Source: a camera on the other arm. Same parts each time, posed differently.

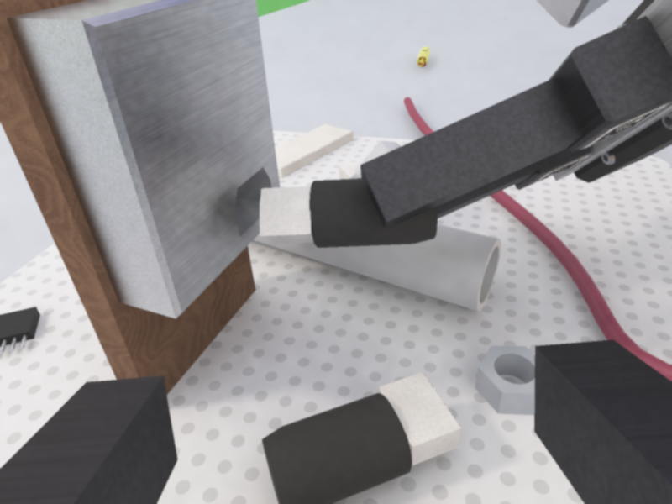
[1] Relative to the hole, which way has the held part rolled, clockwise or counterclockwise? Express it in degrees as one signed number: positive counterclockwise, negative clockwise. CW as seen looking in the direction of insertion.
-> -40

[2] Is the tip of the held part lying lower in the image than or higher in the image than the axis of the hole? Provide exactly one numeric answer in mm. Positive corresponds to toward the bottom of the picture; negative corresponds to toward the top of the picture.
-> 4.7

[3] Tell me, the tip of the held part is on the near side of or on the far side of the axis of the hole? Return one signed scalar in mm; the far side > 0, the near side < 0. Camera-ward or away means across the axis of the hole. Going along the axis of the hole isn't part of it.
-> -1.9

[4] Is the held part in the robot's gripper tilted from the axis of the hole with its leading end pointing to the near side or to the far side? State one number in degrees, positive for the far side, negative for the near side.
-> -17

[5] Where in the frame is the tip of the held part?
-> (266, 216)

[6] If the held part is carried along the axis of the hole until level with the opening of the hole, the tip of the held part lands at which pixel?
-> (248, 213)

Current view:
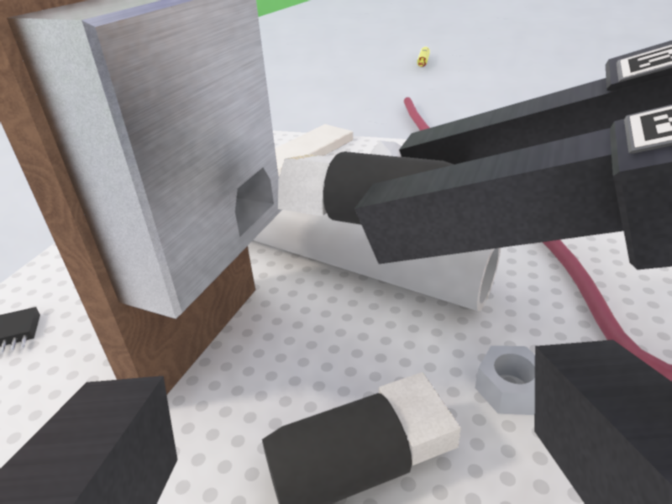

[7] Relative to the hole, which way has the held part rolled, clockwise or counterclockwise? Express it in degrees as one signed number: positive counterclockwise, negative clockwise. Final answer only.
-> -19

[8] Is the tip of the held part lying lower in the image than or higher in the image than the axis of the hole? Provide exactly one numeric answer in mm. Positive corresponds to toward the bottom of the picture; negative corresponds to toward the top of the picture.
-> -7.8

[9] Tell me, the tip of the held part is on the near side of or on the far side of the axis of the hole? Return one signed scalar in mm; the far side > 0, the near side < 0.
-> 1.5

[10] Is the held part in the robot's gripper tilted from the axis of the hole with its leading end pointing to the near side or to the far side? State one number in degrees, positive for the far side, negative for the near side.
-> 2

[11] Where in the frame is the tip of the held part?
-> (295, 180)

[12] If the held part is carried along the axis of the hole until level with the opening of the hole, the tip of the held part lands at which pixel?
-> (260, 174)

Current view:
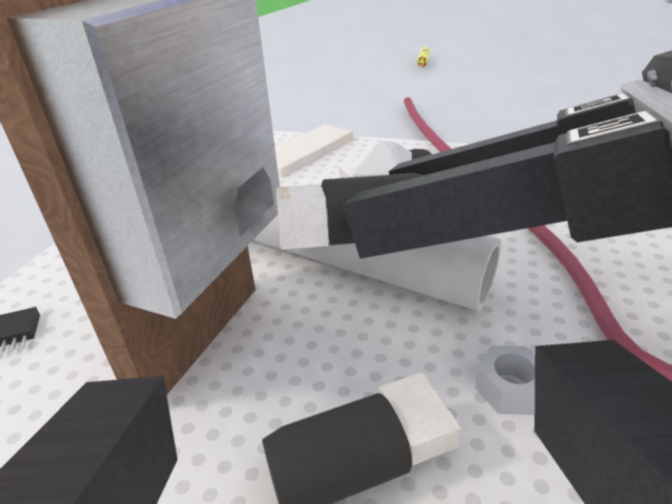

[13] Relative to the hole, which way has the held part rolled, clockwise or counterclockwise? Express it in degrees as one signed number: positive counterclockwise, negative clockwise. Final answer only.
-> -12

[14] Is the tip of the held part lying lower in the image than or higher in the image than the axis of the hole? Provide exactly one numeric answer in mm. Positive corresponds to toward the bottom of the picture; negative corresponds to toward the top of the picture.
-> 3.7

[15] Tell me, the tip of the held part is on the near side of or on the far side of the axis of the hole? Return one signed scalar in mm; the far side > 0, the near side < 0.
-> 2.2

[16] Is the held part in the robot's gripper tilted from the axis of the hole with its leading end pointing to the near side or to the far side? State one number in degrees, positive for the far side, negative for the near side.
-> -27

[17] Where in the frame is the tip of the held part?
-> (278, 215)

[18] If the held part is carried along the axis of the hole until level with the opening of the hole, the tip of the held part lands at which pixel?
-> (255, 211)

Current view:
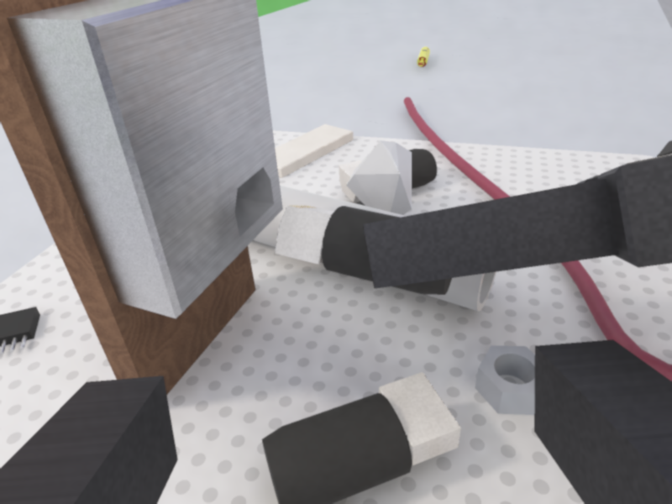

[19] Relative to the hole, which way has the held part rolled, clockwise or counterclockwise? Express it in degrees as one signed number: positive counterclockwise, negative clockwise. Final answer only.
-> -29

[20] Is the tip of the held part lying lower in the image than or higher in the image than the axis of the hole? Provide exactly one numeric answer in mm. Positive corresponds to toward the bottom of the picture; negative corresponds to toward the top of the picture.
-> 6.7

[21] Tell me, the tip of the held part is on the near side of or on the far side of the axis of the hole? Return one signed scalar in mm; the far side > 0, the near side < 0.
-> 4.9

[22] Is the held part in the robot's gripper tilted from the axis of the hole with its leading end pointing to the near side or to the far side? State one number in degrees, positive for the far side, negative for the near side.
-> -1

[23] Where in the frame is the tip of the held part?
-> (293, 227)

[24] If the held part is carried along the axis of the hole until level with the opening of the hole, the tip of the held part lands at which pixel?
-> (258, 221)

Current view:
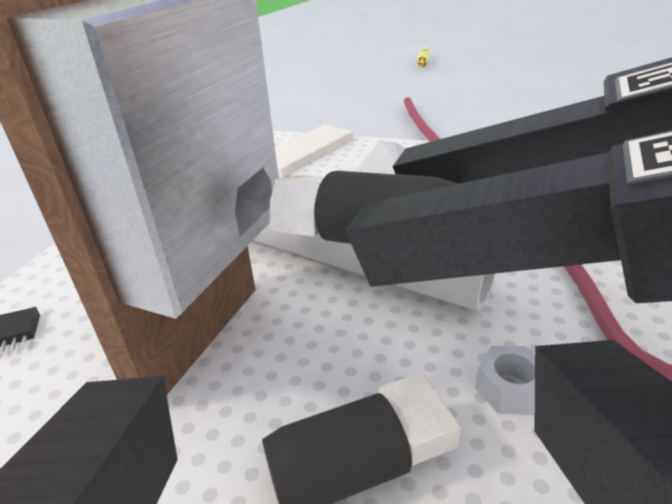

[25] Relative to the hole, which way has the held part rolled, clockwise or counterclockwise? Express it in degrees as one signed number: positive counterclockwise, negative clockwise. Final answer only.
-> -20

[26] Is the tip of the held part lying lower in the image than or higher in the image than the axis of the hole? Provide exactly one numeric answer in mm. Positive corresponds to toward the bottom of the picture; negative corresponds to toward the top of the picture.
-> -1.3

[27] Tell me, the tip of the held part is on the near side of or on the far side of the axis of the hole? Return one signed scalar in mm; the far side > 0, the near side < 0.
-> -1.4

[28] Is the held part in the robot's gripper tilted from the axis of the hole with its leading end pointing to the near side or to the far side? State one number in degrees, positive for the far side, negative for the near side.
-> 4

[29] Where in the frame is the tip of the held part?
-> (288, 200)

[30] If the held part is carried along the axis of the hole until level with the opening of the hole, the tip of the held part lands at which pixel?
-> (252, 194)
